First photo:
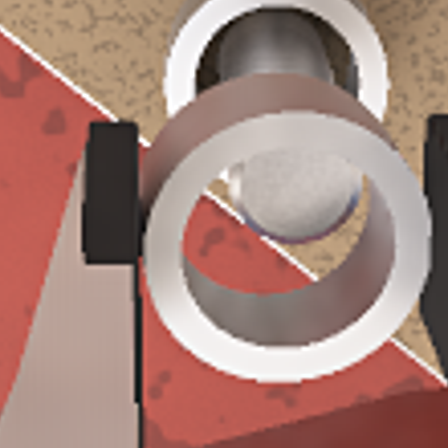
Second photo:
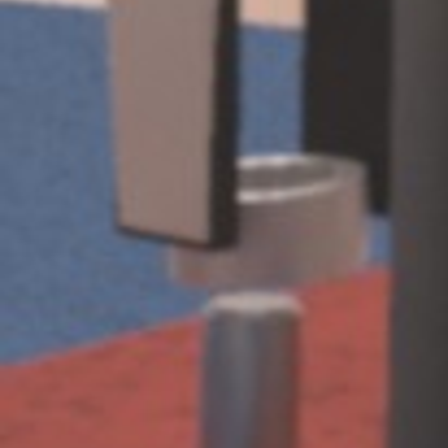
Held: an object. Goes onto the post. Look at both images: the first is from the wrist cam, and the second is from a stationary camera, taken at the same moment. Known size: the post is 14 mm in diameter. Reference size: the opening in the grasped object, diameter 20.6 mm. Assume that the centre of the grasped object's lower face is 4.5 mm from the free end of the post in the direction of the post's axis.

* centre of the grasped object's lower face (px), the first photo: [269, 201]
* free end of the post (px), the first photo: [296, 185]
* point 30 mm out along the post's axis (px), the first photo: [318, 297]
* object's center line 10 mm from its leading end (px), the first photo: [284, 238]
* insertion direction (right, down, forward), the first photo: [0.01, -0.33, 0.95]
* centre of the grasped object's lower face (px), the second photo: [270, 267]
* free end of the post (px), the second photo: [253, 302]
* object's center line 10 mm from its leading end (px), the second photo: [266, 198]
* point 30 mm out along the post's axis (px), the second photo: [259, 90]
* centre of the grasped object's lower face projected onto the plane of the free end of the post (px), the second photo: [269, 299]
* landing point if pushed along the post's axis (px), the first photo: [267, 187]

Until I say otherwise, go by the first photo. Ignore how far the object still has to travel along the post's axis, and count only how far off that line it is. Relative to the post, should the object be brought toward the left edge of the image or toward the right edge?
It should be brought toward the right edge.

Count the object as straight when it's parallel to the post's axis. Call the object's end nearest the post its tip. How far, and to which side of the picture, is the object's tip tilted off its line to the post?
5° to the left
